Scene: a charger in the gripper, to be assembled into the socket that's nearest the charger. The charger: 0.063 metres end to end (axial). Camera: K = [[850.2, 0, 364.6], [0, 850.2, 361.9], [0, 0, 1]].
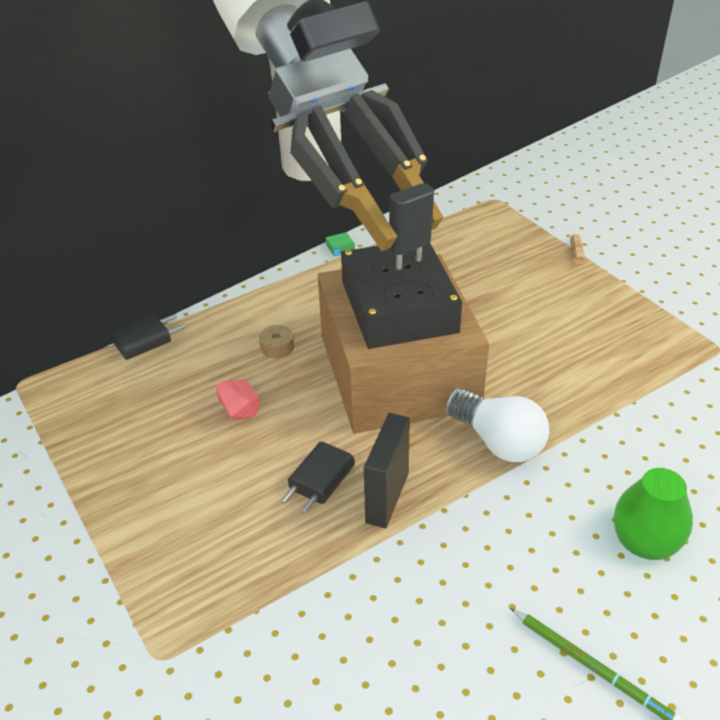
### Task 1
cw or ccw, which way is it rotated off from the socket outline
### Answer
ccw
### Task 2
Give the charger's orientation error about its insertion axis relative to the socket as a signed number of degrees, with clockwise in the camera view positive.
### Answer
-21°
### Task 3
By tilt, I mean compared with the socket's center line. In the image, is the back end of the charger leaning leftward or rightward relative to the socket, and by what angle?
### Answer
Rightward, 2°
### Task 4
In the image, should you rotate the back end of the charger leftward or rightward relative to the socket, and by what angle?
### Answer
Leftward, 2°
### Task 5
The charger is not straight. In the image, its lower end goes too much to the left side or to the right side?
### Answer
left
